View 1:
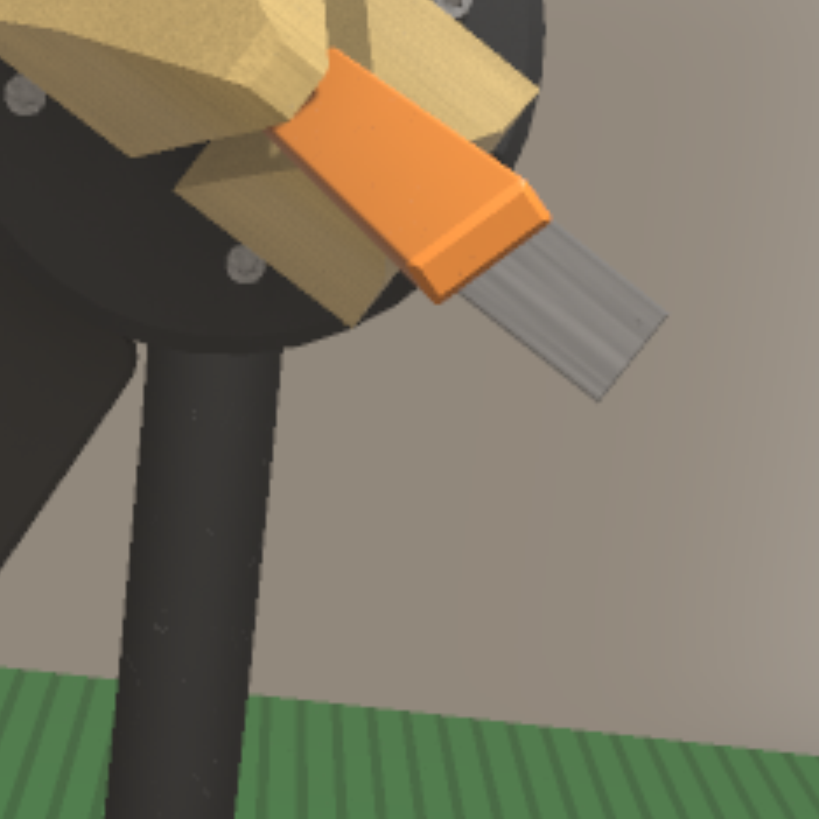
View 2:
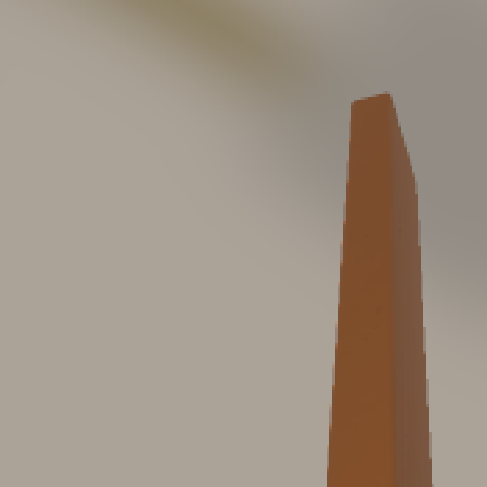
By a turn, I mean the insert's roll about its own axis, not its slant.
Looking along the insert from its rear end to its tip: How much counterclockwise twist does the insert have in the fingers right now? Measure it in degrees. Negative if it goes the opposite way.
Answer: 15.8
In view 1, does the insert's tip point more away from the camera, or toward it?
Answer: toward
